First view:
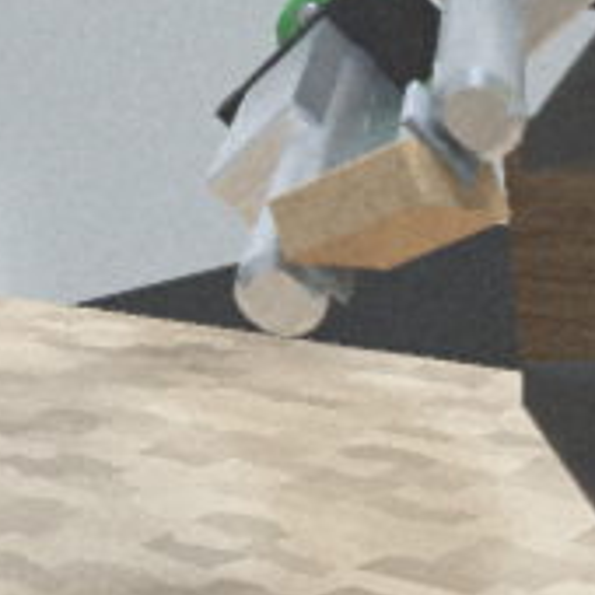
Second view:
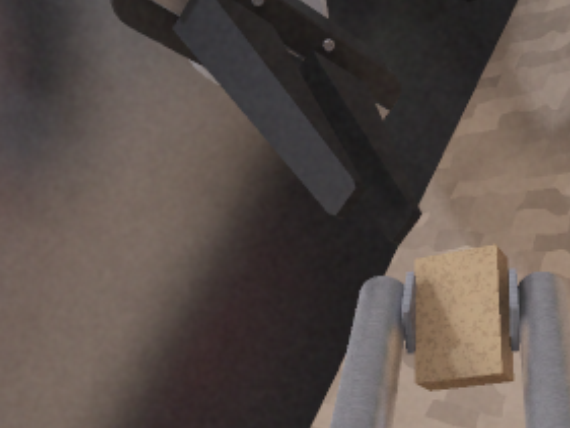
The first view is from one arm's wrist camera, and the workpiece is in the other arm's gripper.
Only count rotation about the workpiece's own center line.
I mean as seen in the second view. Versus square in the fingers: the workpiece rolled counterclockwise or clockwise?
counterclockwise
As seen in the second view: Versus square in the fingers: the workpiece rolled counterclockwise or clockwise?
counterclockwise
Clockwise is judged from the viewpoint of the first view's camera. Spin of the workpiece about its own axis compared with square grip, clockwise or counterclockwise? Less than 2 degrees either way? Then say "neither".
clockwise
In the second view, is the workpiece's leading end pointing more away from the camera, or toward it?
away
